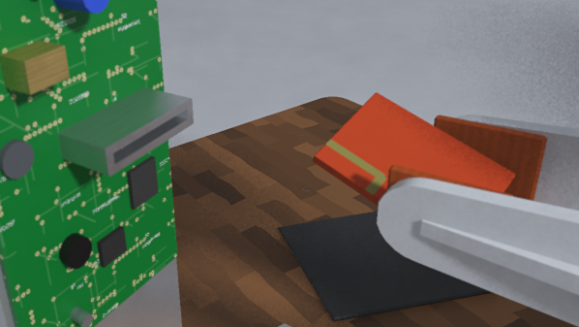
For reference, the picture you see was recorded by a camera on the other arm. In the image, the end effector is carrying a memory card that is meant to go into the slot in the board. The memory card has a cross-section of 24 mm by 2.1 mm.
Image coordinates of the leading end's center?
(344, 125)
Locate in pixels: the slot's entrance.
(153, 135)
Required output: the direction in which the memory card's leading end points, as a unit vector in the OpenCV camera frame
[-0.72, -0.54, 0.43]
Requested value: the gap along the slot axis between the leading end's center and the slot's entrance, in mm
30 mm
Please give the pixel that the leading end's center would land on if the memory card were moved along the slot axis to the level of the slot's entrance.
(228, 98)
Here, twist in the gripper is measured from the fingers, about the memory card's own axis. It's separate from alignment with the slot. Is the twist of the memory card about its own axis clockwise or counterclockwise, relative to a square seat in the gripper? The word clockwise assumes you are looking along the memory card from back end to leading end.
Counterclockwise
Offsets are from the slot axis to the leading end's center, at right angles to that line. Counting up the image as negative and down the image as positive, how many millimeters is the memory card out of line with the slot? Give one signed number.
-12 mm
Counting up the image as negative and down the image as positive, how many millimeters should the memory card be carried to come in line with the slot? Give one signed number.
+12 mm
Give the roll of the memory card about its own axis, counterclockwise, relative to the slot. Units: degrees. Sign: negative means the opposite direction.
16.6
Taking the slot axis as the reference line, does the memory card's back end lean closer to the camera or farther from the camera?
Farther
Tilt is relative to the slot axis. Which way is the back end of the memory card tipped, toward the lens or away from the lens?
Away from the lens
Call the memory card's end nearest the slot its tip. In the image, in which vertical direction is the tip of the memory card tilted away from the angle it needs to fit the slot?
Up
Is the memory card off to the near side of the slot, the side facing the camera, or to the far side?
far
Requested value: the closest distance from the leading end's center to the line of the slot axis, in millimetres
29 mm
